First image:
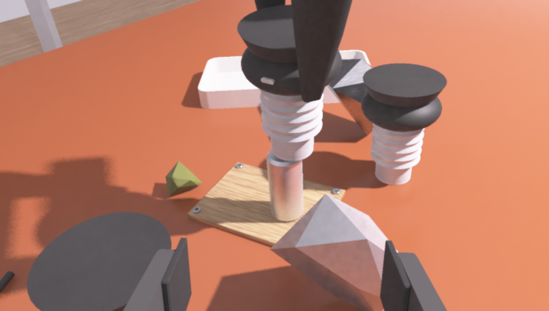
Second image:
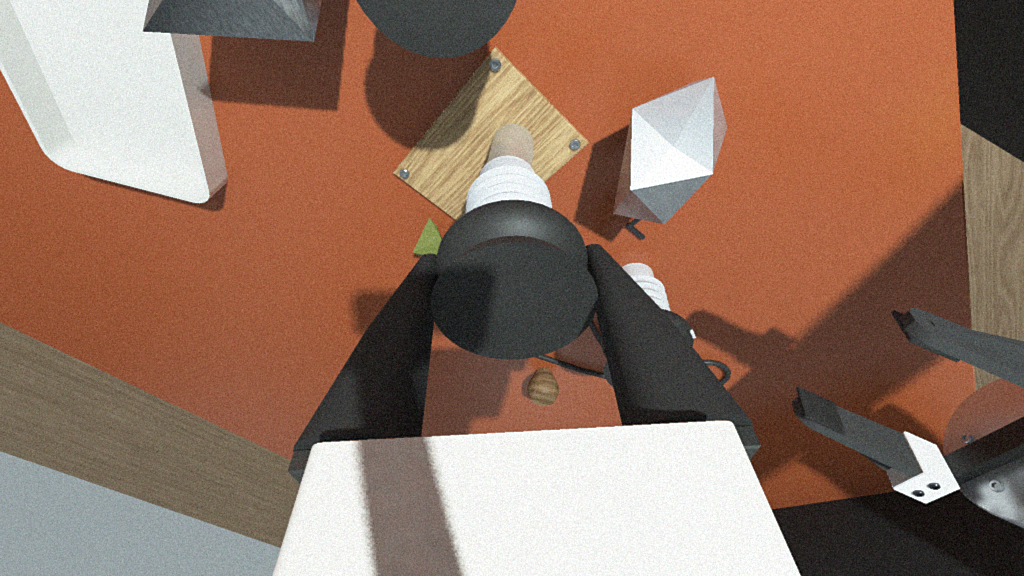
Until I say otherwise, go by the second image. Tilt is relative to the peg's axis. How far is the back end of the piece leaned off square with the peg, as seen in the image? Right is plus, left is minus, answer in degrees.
6°

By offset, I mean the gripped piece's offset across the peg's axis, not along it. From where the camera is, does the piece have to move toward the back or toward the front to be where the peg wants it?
back
